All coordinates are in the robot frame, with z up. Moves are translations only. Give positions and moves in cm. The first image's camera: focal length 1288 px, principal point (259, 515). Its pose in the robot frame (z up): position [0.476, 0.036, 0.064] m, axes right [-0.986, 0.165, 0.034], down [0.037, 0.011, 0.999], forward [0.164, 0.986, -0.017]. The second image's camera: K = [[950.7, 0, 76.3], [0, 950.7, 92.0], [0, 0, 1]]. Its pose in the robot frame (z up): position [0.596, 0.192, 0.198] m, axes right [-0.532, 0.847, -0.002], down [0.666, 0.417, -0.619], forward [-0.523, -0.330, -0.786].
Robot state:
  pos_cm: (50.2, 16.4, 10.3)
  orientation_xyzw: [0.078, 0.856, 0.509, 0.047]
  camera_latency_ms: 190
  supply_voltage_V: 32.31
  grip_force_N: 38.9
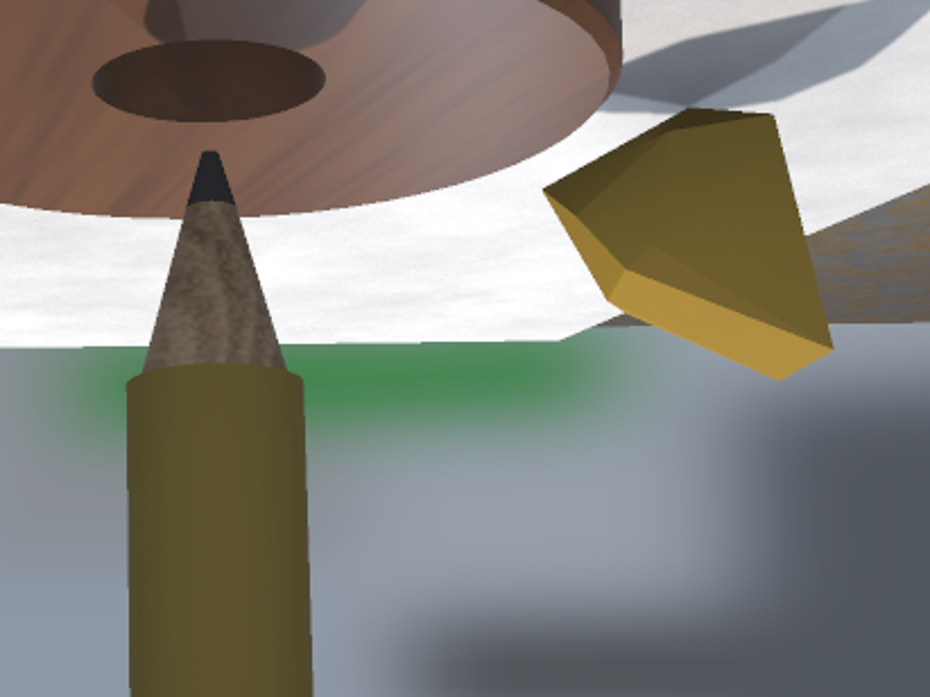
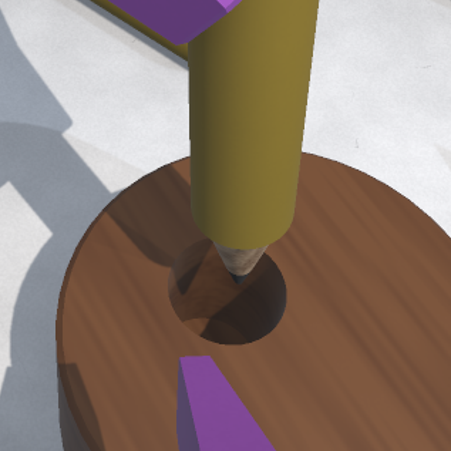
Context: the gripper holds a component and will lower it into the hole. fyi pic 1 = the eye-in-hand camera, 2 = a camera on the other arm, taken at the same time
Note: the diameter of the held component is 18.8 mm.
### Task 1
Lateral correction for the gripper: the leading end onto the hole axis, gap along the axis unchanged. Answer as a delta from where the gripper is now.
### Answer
(-0.1, -0.2, 0.0)
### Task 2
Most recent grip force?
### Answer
38.9 N
